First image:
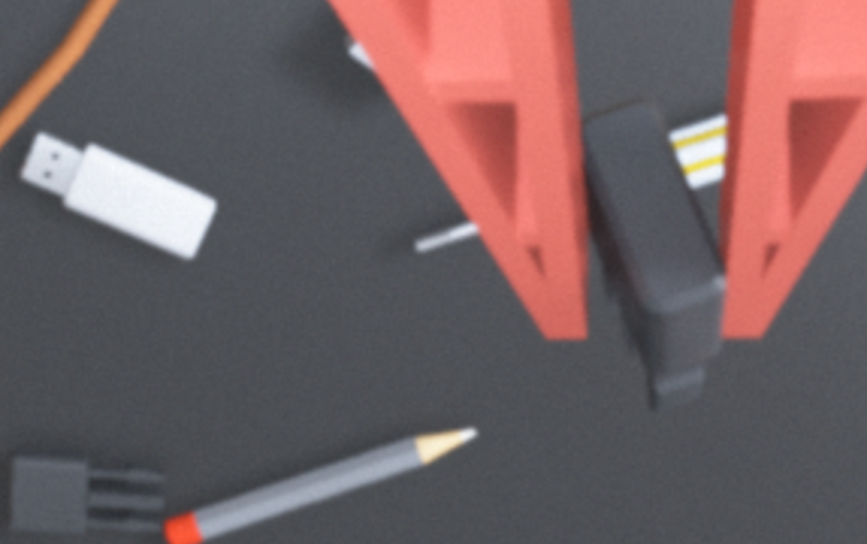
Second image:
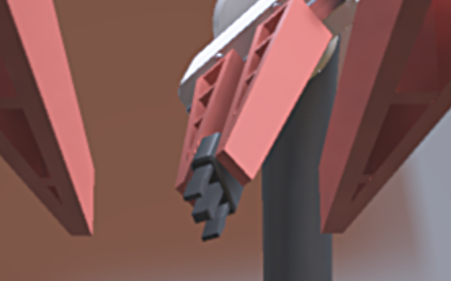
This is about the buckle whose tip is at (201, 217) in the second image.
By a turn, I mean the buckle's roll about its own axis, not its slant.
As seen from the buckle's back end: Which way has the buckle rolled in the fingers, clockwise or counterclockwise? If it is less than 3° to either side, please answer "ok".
counterclockwise
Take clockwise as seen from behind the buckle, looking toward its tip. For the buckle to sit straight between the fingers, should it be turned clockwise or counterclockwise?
clockwise
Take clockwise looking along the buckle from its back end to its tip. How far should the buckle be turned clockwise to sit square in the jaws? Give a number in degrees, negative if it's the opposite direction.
21
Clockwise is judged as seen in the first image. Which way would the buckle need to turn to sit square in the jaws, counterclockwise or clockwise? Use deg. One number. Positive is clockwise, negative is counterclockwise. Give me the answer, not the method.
21
